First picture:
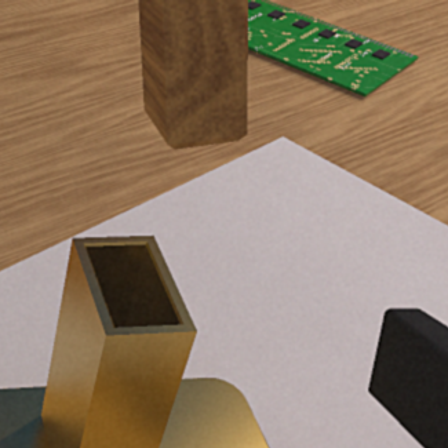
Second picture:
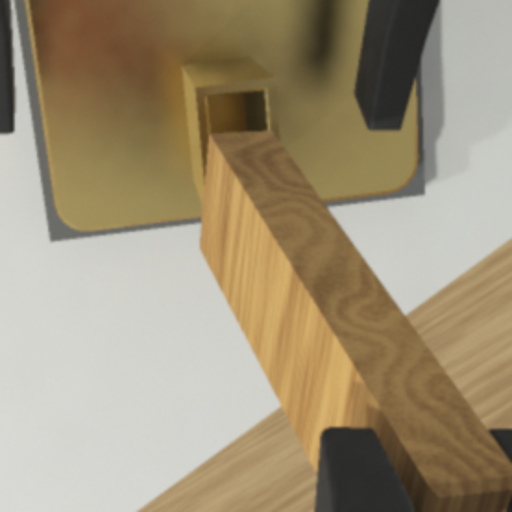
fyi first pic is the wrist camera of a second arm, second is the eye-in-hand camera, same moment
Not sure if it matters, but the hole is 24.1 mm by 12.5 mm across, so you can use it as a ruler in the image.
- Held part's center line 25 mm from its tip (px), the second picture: [271, 250]
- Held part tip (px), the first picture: [192, 128]
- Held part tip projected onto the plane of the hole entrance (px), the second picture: [219, 161]
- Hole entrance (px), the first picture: [131, 282]
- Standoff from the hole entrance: 32.4 mm
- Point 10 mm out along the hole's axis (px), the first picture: [141, 240]

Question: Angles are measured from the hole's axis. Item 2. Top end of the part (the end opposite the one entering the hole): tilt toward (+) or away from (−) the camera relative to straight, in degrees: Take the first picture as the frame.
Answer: -12°

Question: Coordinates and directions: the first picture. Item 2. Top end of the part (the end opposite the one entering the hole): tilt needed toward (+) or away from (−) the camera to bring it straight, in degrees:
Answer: 12°
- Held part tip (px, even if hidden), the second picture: [233, 188]
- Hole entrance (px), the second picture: [240, 151]
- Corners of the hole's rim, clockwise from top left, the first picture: [86, 244], [145, 242], [181, 323], [115, 326]

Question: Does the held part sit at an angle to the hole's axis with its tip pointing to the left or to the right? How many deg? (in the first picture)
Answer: 16° right

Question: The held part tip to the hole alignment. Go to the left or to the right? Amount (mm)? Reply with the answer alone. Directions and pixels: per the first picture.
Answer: 3.7 mm left

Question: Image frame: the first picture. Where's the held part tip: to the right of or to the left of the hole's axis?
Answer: Right
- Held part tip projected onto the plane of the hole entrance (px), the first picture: [153, 275]

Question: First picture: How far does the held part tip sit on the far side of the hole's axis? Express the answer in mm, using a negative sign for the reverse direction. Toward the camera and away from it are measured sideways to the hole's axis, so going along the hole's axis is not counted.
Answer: 3.5

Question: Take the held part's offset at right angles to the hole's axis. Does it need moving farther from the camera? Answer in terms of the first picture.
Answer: No.
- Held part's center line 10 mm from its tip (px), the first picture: [190, 67]
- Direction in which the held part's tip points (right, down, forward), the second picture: [-0.21, -0.62, 0.76]
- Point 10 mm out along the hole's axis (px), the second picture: [245, 158]

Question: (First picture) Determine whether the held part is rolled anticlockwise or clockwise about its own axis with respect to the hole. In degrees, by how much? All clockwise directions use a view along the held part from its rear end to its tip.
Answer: 8° clockwise

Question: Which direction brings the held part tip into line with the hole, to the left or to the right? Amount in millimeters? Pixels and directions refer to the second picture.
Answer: 4.6 mm right

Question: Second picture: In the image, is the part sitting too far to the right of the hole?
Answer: No
